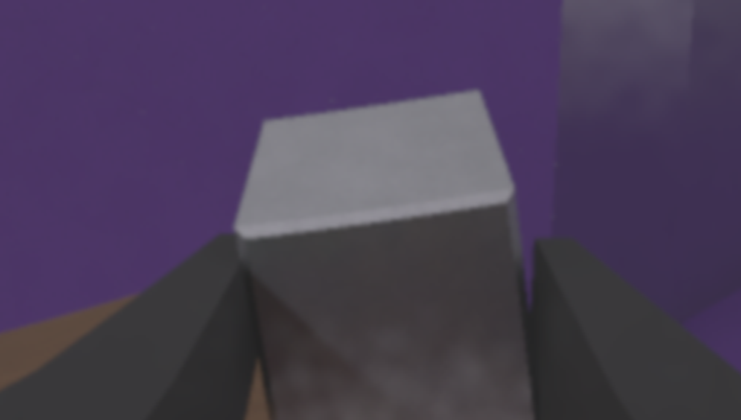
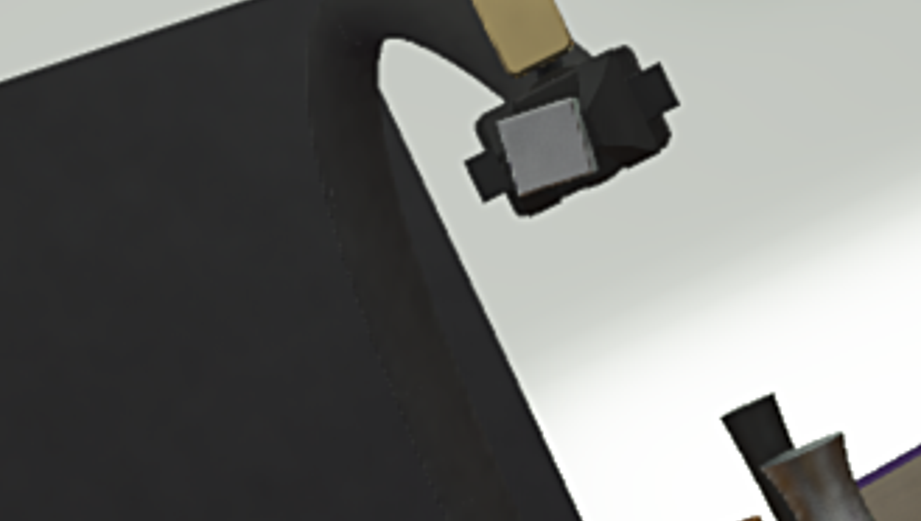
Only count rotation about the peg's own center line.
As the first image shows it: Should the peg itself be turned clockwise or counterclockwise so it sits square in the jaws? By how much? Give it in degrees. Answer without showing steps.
clockwise, 8.9°
